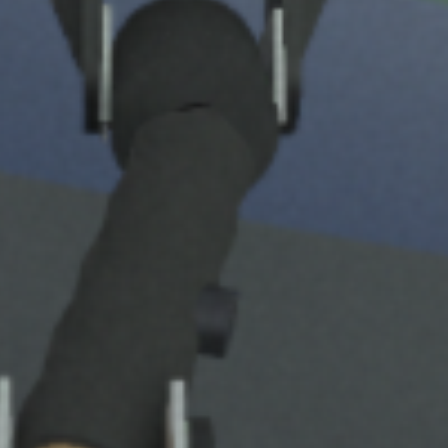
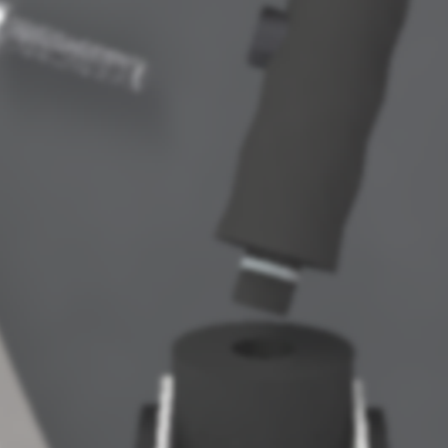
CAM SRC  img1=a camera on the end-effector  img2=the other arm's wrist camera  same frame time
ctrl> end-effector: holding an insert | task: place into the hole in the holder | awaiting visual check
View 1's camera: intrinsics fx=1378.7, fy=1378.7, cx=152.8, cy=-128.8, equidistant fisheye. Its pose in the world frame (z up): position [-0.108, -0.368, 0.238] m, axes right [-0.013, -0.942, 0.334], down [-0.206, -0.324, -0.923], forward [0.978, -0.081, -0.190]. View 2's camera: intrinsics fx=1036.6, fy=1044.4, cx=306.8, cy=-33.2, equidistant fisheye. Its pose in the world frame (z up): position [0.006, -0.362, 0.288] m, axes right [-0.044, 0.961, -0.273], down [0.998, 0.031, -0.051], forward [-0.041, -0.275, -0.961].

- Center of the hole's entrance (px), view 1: (195, 131)
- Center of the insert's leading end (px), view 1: (204, 127)
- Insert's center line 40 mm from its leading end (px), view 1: (112, 384)
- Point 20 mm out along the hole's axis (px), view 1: (207, 202)
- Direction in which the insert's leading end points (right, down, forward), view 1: [0.24, -0.46, 0.86]
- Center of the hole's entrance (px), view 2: (263, 348)
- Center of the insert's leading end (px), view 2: (258, 309)
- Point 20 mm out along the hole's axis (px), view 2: (266, 174)
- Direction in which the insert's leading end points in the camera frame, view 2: [-0.28, 0.91, -0.32]
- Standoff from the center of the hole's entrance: 5.4 mm
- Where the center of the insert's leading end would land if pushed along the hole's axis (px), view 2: (258, 356)
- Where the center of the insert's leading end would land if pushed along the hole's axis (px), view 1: (201, 110)
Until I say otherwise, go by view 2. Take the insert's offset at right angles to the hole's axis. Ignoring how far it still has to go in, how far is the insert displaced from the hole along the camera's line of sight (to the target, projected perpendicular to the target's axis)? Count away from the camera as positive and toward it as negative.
-2.7 mm
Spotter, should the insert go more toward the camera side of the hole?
No
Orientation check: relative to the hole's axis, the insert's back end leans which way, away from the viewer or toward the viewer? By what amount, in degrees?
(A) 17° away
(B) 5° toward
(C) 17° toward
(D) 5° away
A
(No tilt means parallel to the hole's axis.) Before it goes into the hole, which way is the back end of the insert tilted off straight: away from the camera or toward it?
The back end is tilted 17° away from the camera.
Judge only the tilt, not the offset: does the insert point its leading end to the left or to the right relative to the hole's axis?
Left
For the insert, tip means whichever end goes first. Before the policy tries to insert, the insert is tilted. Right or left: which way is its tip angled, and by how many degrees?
Left, 15 degrees
